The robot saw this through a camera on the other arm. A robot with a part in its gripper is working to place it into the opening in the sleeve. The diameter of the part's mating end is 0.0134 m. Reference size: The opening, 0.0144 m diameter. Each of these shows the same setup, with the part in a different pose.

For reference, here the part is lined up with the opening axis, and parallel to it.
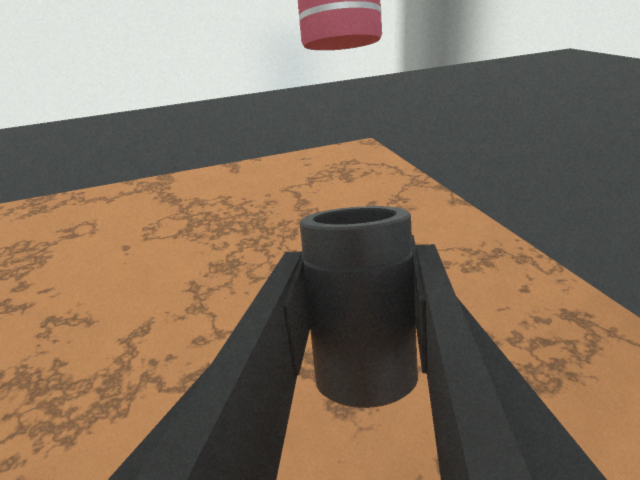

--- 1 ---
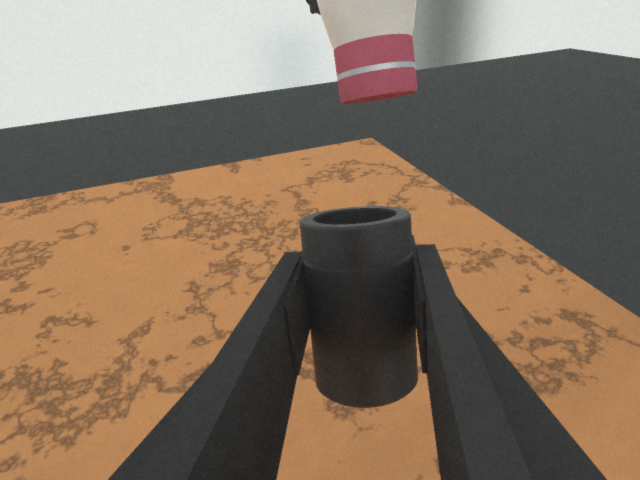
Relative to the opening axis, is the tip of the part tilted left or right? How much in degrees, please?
right, 3°

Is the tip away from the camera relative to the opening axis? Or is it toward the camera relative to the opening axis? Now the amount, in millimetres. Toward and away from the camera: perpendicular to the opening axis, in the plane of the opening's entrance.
away, 1.9 mm
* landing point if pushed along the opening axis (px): [385, 211]

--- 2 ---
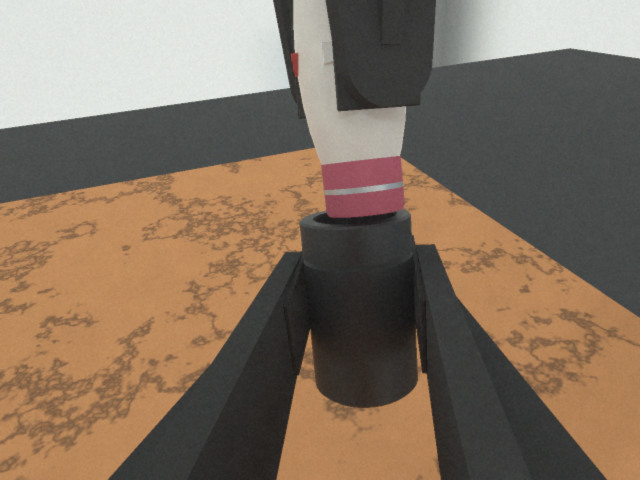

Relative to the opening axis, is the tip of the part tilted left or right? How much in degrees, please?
right, 2°

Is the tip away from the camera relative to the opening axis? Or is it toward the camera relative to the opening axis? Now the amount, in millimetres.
toward, 4.1 mm
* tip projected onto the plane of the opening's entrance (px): [366, 218]

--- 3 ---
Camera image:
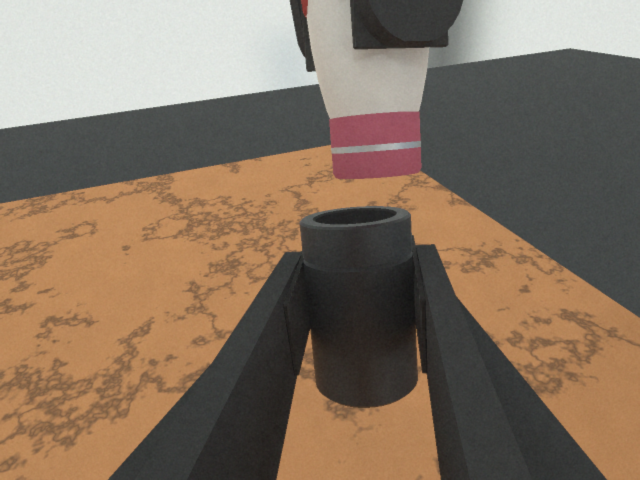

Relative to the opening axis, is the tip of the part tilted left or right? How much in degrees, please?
0°

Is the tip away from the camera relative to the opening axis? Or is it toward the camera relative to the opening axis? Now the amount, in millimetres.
toward, 10.7 mm
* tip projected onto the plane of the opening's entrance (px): [380, 226]

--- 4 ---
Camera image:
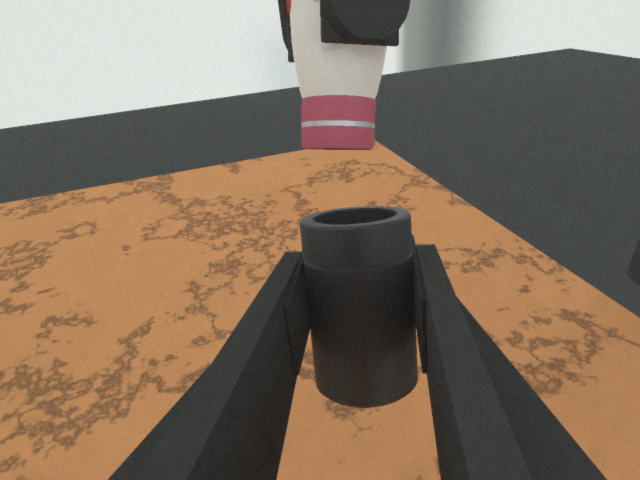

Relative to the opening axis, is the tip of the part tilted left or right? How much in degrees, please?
left, 6°

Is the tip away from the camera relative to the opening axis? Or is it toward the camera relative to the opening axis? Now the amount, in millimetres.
away, 5.0 mm
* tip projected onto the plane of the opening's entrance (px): [342, 211]

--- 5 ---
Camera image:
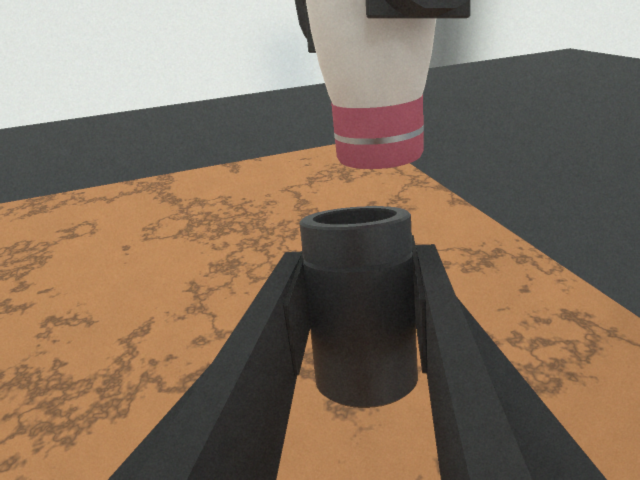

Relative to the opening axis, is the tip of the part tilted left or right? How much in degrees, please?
0°

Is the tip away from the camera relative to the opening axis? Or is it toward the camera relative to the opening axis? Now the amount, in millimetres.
toward, 8.8 mm
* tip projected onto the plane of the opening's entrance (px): [383, 223]

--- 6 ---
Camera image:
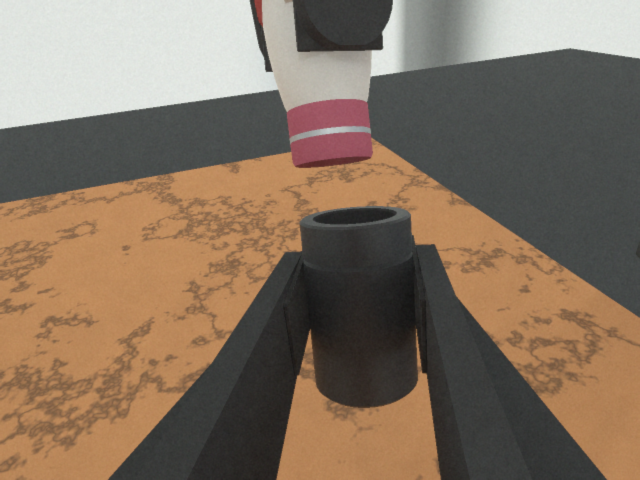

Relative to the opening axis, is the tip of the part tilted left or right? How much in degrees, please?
right, 2°

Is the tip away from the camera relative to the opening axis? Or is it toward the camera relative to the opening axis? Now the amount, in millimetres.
toward, 4.5 mm
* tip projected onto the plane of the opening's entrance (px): [337, 221]

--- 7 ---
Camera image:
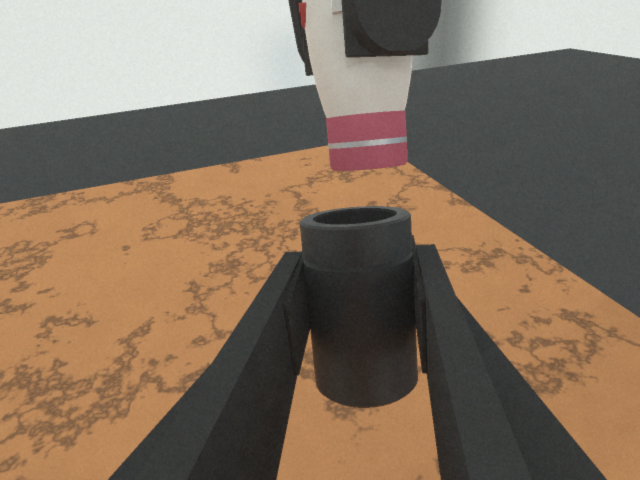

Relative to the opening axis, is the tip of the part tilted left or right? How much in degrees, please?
0°

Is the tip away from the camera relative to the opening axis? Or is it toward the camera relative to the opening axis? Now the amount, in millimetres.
toward, 0.9 mm
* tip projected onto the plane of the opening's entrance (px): [371, 215]
